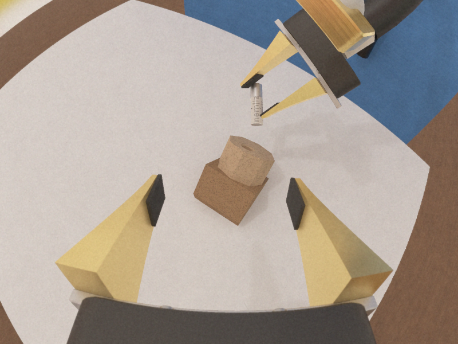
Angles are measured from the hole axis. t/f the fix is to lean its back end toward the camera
true

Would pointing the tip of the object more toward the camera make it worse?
Yes

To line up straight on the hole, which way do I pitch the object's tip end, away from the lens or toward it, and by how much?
Away from the lens, 24°

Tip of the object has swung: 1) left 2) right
2

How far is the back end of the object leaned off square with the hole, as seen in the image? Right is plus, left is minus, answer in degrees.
-26°
